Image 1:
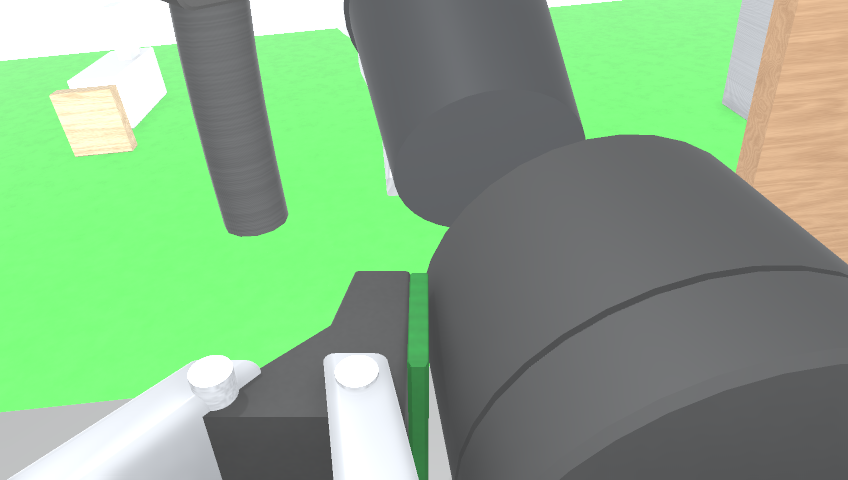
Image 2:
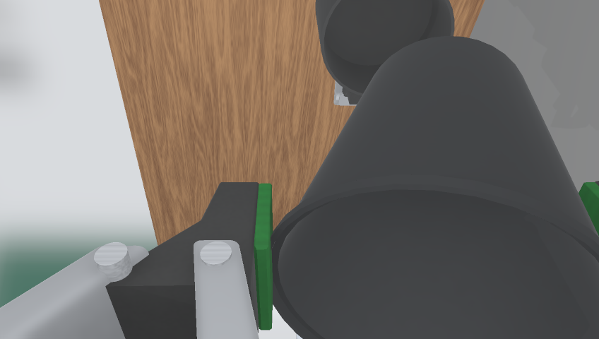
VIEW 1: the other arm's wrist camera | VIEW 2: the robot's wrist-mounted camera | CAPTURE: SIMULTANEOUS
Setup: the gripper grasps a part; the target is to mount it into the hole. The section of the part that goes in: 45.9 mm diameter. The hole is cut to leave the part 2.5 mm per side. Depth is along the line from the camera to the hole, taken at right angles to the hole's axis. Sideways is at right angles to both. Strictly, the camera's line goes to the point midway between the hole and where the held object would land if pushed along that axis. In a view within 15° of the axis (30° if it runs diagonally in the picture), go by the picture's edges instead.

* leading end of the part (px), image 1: (489, 167)
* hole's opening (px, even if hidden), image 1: (589, 293)
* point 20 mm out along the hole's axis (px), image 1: (549, 224)
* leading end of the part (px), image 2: (441, 110)
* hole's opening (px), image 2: (387, 40)
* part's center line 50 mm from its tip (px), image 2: (431, 232)
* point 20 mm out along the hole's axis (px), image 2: (397, 64)
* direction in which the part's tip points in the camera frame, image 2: [0.29, -0.62, 0.73]
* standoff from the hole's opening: 54.9 mm
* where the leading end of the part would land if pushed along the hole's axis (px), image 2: (402, 34)
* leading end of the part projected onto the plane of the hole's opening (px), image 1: (567, 322)
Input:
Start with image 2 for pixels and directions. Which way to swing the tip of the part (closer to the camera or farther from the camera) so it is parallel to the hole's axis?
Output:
closer
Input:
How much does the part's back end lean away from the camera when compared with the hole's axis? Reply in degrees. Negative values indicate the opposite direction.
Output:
-10
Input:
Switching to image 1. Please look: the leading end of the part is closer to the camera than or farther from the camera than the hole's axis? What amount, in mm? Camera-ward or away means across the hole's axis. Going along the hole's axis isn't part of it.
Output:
farther, 3.8 mm
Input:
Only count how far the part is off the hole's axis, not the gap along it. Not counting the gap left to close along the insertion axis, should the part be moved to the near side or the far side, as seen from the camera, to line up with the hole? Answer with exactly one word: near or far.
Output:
near
